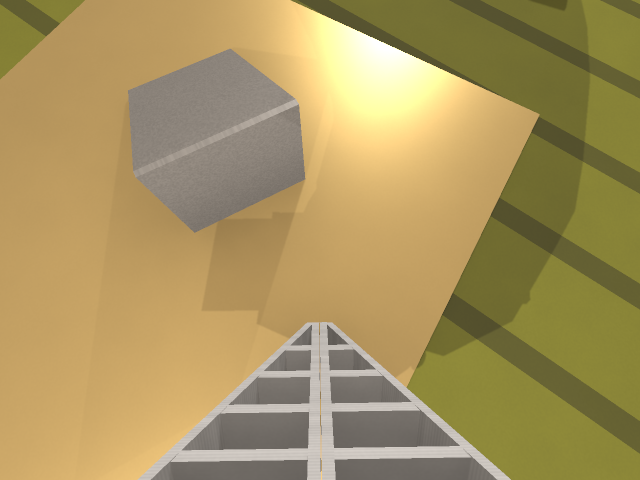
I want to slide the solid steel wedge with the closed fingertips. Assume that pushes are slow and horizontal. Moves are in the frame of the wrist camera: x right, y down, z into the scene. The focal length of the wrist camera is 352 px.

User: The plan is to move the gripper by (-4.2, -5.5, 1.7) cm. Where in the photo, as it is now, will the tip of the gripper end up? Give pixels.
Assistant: (206, 179)

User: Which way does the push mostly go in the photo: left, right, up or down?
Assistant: up

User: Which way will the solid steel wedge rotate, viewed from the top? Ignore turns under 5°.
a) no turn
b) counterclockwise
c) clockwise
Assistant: c

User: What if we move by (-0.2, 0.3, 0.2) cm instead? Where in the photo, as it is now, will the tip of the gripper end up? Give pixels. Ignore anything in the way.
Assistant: (315, 349)
